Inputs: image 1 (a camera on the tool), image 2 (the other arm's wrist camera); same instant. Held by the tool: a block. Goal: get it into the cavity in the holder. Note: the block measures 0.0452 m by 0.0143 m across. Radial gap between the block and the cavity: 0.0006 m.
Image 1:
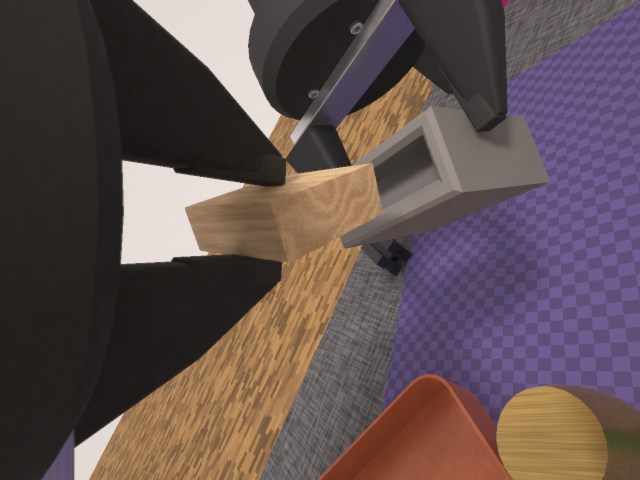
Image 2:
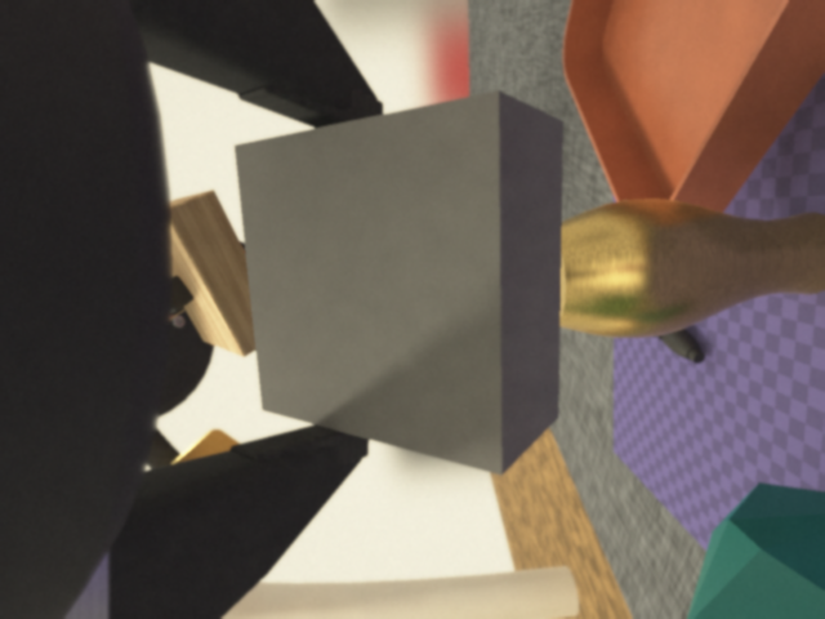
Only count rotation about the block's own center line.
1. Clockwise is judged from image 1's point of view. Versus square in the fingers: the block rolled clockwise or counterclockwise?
Counterclockwise
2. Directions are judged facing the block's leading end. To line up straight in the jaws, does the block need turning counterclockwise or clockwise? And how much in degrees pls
Counterclockwise, 2°
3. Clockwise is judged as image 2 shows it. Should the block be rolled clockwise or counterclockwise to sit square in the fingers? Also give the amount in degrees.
Counterclockwise, 2°
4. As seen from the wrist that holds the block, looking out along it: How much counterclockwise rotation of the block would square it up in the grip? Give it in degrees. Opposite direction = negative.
-2
